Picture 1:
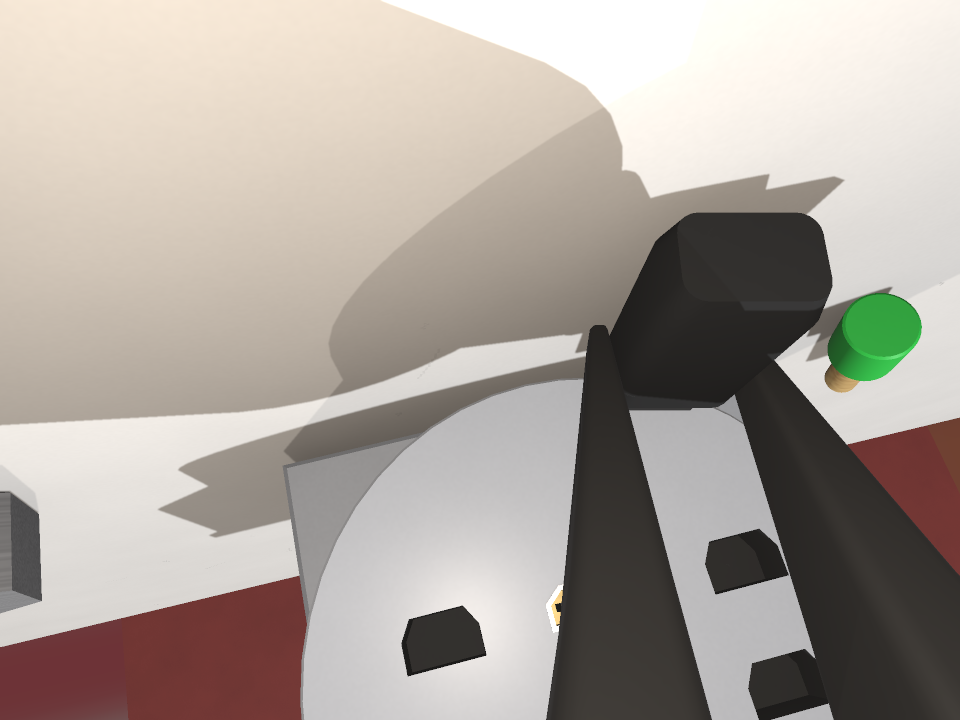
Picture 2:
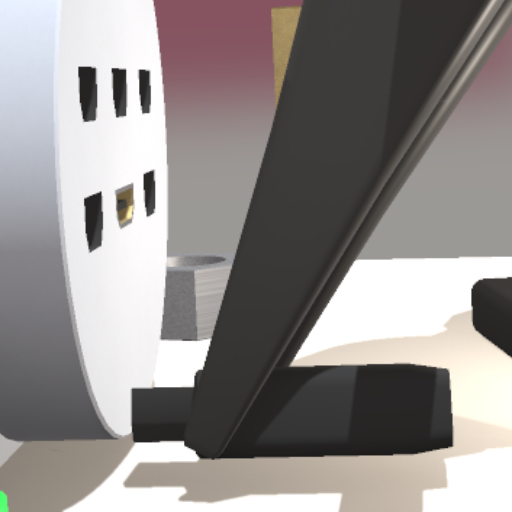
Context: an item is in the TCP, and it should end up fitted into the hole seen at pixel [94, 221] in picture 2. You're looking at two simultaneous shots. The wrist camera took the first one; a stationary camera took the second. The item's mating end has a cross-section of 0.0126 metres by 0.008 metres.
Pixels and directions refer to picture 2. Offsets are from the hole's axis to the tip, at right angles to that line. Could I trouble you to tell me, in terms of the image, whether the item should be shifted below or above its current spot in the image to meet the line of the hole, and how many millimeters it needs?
Above, 29.4 mm
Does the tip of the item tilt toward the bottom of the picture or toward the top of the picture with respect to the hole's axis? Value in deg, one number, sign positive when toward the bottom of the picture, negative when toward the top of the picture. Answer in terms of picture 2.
0.0
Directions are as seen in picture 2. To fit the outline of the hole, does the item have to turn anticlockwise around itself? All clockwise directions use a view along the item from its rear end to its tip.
Yes
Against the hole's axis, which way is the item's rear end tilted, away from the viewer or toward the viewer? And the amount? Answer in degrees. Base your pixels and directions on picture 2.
0.0°
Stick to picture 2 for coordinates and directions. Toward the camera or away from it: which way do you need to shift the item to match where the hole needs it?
Toward
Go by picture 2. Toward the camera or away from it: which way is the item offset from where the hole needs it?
Away
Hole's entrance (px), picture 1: (743, 559)
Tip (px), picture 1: (650, 389)
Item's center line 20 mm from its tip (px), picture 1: (683, 347)
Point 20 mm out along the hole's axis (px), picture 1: (794, 547)
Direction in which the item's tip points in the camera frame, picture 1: [0.00, 0.35, 0.94]
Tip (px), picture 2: (138, 415)
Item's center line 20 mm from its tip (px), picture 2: (265, 412)
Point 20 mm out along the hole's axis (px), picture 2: (225, 216)
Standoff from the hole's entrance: 4.1 mm
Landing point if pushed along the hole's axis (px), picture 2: (112, 415)
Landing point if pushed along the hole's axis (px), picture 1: (645, 396)
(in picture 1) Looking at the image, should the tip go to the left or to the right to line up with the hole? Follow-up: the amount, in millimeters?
13.8 mm right
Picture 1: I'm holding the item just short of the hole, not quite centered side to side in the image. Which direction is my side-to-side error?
Leftward.
